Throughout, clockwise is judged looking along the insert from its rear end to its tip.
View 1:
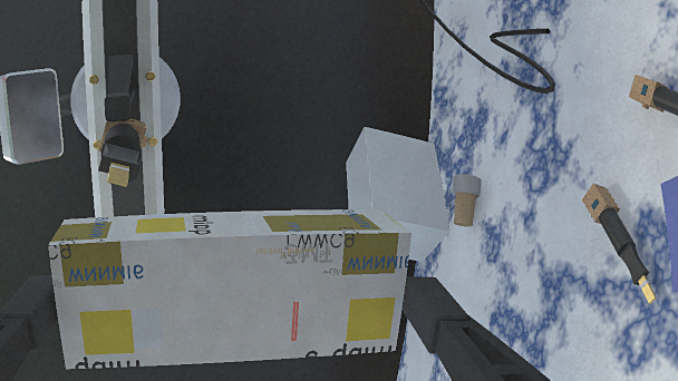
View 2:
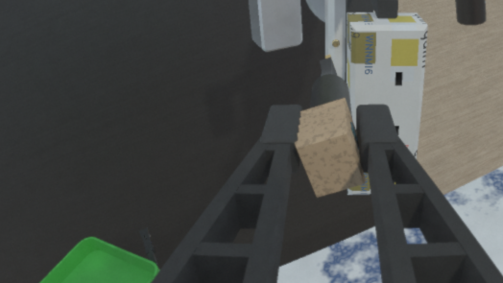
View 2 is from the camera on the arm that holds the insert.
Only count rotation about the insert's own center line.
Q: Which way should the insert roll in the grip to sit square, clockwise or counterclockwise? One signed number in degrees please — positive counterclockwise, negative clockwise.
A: -18
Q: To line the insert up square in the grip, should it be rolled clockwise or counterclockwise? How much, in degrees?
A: clockwise, 18°
